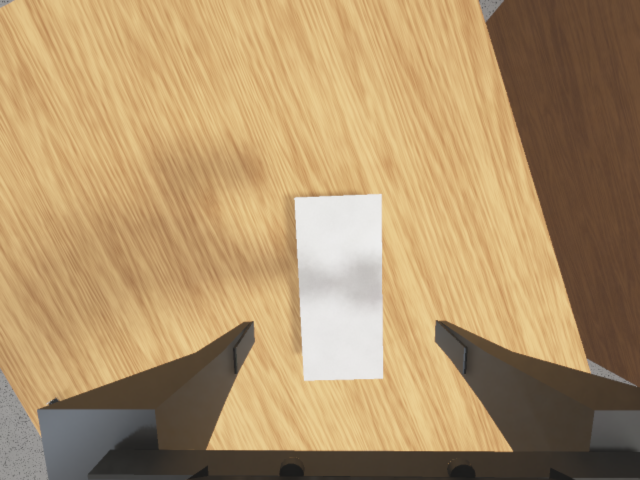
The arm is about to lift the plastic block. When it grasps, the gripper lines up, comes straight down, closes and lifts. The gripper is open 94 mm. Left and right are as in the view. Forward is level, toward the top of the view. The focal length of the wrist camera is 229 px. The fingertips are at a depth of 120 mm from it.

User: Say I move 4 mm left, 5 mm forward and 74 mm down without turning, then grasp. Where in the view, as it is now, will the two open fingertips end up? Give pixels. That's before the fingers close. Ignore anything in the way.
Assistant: (275, 280) and (387, 280)

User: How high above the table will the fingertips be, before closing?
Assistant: 11 mm

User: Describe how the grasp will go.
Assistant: It's held firmly, and lifts cleanly.
